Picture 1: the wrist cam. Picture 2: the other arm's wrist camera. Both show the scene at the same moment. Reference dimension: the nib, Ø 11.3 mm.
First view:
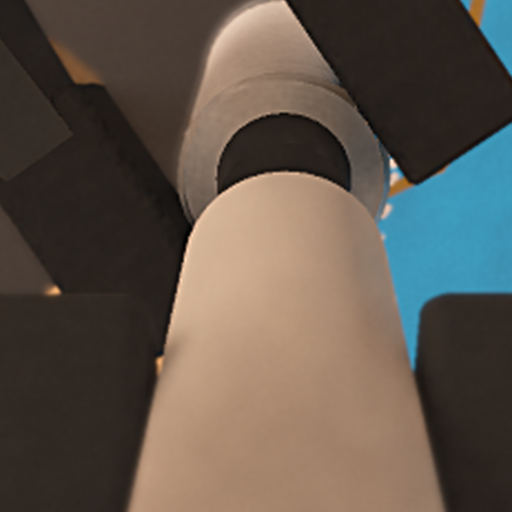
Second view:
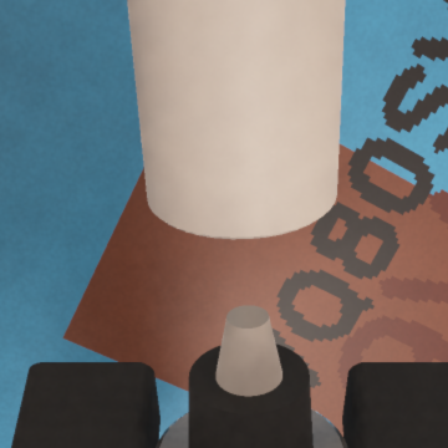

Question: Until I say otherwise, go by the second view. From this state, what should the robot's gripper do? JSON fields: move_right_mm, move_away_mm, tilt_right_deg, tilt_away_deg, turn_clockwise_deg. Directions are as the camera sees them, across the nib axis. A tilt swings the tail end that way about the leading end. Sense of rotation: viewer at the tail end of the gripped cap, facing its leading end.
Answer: {"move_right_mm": 0.2, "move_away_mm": -0.1, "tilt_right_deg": 0, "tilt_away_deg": 0, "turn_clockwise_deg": 0}
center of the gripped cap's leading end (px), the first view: (286, 268)
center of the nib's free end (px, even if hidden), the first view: (283, 226)
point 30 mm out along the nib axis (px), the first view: (280, 375)
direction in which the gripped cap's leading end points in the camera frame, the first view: [-0.01, -0.30, 0.95]
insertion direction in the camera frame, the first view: [-0.01, -0.30, 0.95]
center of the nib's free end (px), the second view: (247, 316)
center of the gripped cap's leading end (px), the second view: (242, 196)
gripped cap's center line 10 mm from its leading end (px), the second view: (238, 56)
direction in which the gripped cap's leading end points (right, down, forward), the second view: [0.02, 0.81, 0.59]
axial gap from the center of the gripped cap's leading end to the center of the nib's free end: 10 mm
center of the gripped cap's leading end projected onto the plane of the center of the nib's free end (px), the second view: (245, 315)
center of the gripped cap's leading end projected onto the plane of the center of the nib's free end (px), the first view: (286, 226)
